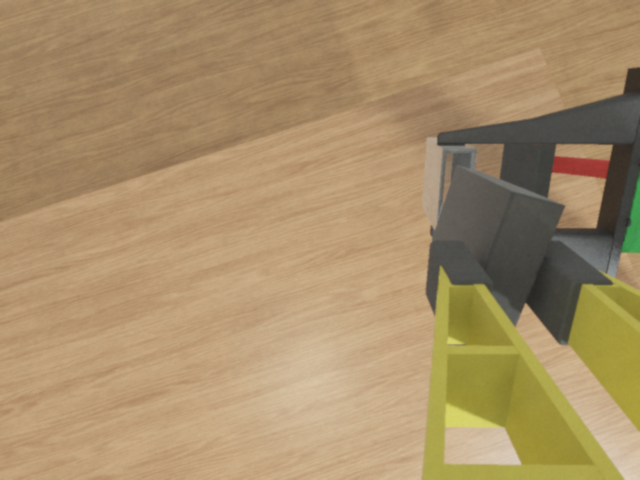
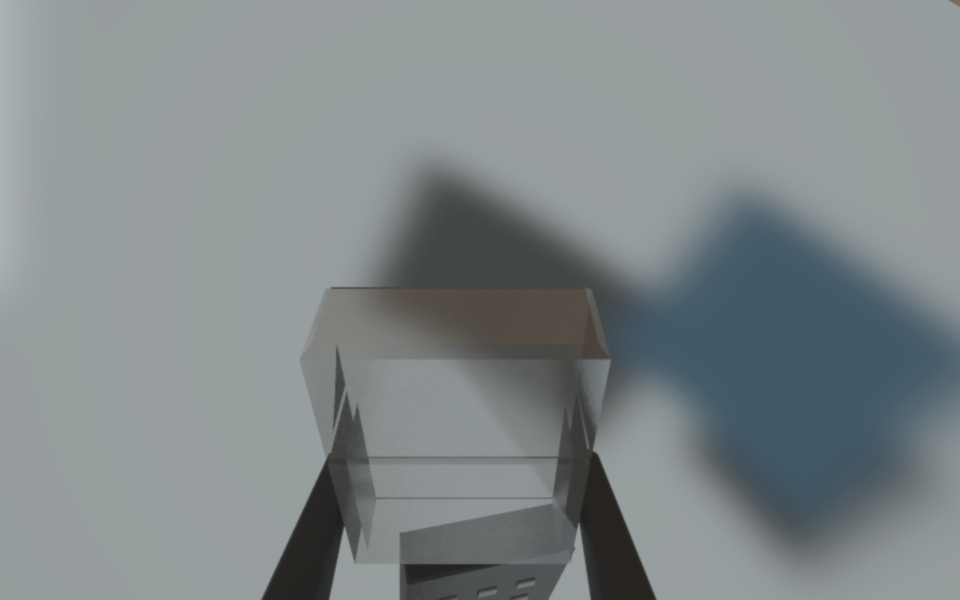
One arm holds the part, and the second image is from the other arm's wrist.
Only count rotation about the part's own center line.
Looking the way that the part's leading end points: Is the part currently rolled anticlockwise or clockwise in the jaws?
clockwise
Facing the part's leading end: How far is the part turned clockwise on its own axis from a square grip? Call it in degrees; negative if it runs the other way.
-15
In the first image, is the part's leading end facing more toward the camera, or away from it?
away
